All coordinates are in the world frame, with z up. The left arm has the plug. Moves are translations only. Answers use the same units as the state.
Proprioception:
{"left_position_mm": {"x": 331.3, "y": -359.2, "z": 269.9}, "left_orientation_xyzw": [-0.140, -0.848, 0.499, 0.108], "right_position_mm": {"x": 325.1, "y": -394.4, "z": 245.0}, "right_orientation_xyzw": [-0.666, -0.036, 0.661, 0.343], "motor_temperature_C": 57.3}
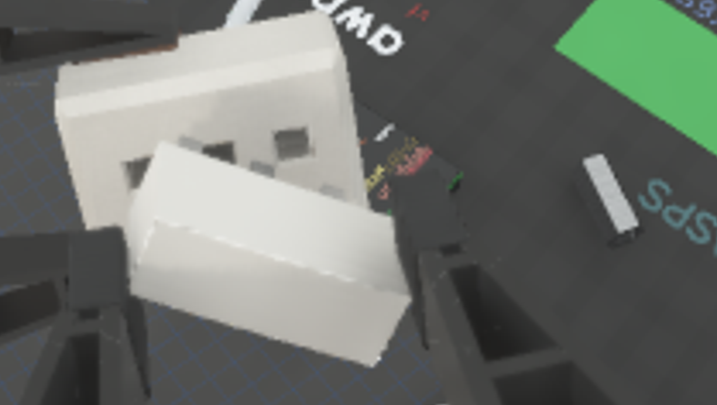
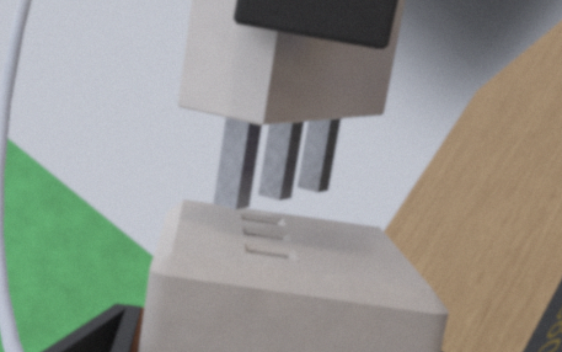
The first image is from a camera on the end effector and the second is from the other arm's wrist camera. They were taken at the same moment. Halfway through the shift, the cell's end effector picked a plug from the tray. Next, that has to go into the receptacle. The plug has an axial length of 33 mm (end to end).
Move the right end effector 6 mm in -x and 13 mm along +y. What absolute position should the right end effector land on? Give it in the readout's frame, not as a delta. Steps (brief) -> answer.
Now at {"x": 325.1, "y": -394.4, "z": 245.0}
Move by {"x": -6.0, "y": 13.0, "z": 0.0}
x: 325.1 - 6.0 = 319.1
y: -394.4 + 13.0 = -381.4
z: 245.0 + 0.0 = 245.0
Final answer: {"x": 319.1, "y": -381.4, "z": 245.0}
